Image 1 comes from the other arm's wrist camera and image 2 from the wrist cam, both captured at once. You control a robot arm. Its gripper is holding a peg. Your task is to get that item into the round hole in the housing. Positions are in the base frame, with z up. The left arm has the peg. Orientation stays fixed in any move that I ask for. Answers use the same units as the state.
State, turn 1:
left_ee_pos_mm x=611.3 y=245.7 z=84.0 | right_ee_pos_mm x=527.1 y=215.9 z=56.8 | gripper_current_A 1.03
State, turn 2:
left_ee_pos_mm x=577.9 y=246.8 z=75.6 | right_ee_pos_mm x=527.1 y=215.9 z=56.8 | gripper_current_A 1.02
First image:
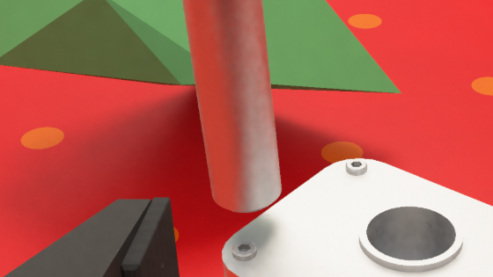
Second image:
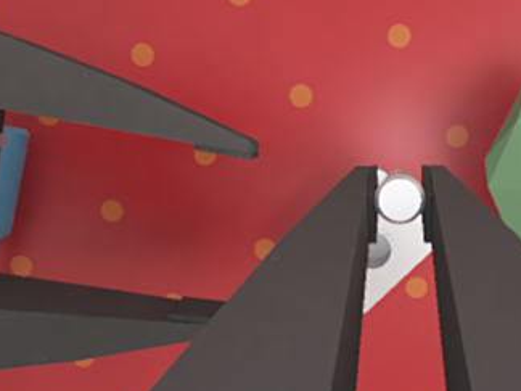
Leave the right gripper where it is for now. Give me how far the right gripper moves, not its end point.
x=0.0 y=0.0 z=0.0
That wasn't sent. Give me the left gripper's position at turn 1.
x=611.3 y=245.7 z=84.0
